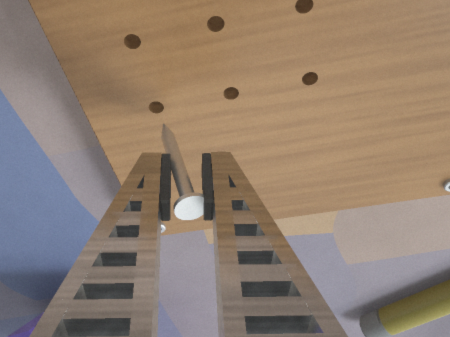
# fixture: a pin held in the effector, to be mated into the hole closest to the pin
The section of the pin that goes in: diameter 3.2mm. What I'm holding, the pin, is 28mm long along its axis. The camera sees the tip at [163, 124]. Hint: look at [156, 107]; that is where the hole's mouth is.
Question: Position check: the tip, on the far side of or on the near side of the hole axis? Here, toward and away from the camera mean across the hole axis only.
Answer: Far side
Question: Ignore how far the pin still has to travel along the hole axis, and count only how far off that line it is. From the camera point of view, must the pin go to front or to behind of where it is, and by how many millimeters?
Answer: To front, 1.3 mm
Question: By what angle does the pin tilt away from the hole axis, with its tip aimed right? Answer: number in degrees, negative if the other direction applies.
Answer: -14.1
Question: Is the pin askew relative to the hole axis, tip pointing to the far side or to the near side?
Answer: Far side
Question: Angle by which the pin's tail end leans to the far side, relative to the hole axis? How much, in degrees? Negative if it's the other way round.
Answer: -2.8
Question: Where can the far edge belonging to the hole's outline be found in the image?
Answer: [155, 113]
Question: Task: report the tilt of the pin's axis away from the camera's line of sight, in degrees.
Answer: 39.7 deg
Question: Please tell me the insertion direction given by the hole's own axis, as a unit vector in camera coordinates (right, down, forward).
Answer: [0.00, -0.71, 0.71]
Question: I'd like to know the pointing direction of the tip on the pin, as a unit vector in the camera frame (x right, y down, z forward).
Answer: [-0.25, -0.67, 0.70]
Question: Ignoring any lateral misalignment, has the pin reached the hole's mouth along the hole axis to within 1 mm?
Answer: No
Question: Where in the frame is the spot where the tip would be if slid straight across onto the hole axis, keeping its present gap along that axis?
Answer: [155, 119]
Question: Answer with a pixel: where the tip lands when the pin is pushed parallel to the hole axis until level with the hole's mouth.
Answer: [164, 112]
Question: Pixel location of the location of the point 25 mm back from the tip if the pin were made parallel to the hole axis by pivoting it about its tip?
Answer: [157, 203]
